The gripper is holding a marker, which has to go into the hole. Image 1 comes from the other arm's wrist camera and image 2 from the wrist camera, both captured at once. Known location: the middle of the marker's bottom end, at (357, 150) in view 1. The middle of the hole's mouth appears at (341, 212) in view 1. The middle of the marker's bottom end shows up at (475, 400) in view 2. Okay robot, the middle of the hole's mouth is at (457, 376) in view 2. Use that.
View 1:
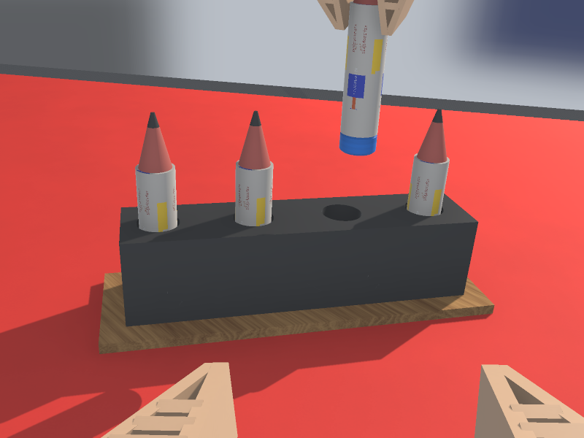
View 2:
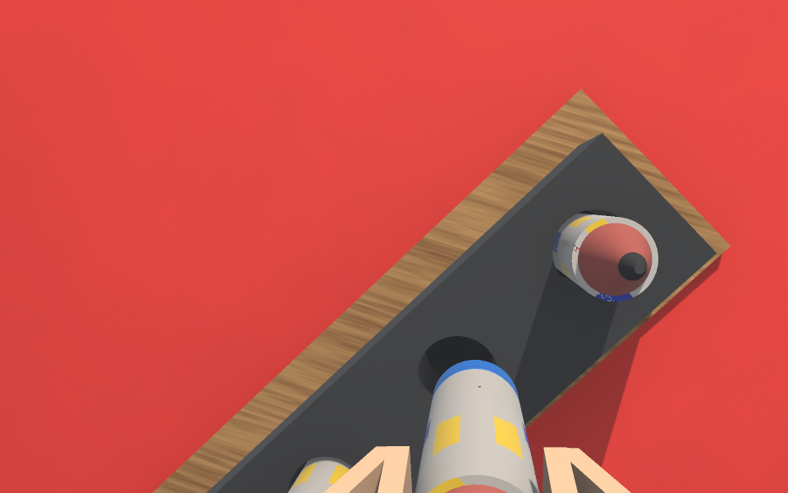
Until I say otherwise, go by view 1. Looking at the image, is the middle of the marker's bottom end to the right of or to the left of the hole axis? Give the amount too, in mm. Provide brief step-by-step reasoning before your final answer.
Leading end at (357, 150), hole at (341, 212)
Gap along the axis ≈ 32.7 mm
Pushed straight in, it lands at (350, 213)
Its miss has a component of 9.3 px to the right
Scale that way ≈ 2.02 px/mm
Offset = 9.3 / 2.02 = 4.6 mm
Answer: 4.6 mm right
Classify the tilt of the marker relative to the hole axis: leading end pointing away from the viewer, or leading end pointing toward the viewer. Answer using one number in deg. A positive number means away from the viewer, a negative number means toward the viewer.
1
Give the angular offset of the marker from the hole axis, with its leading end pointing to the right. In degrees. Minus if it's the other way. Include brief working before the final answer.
Leading end at (357, 150)
50 mm back along its center line: (367, 41)
If it were straight, that would be at (368, 41)
The difference has a component of 1.1 px to the left
At about 2.3 px/mm, that's 1.1 / 2.3 = 0.5 mm
Its rear end leans asin(0.5 / 50) = 1° that way, so its leading end points to the right
Answer: 1
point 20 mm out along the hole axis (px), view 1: (345, 174)
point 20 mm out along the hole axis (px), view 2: (456, 396)
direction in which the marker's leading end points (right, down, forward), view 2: [0.09, -0.08, 0.99]
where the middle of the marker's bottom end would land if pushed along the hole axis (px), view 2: (474, 368)
